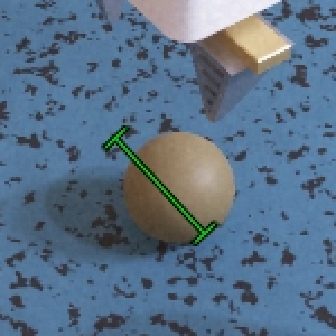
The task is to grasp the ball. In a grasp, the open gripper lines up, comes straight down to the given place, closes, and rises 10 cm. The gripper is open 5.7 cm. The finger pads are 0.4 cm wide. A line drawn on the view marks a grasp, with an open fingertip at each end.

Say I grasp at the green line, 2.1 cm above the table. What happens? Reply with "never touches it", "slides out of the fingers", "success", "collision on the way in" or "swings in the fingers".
success
